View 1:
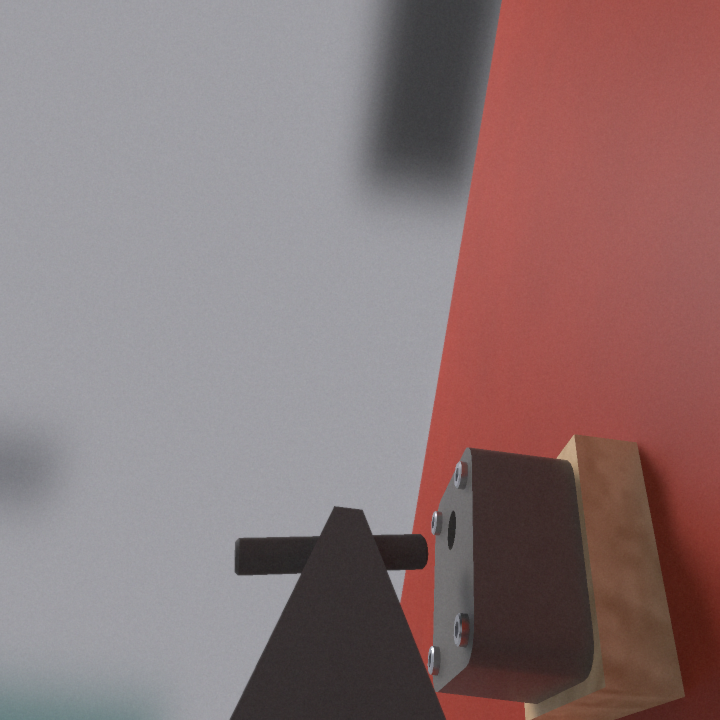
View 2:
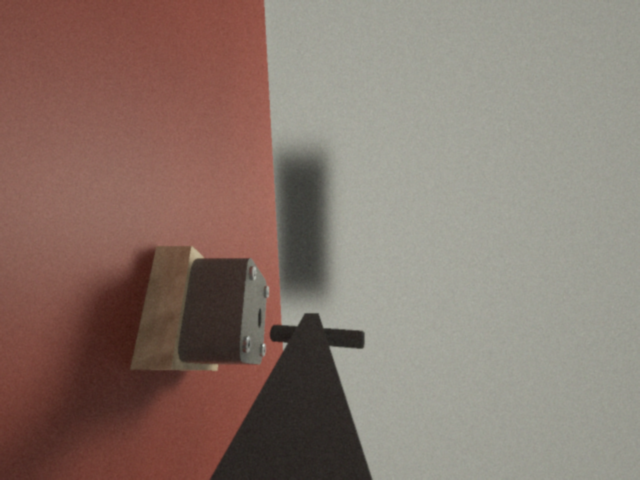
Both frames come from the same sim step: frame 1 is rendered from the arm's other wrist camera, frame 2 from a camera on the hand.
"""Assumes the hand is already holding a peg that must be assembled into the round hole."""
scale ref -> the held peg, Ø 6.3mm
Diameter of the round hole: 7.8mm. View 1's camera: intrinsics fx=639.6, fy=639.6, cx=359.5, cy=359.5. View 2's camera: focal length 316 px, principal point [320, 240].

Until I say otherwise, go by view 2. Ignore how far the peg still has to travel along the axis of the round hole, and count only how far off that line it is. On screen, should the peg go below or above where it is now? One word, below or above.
above

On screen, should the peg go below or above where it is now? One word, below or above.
above

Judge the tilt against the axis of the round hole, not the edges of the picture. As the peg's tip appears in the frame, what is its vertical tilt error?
Tip tilted up

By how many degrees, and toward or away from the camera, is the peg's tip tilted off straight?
11 degrees, away from the camera.

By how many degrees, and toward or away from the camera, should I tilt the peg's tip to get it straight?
11 degrees, toward the camera.

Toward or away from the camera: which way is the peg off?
Toward the camera
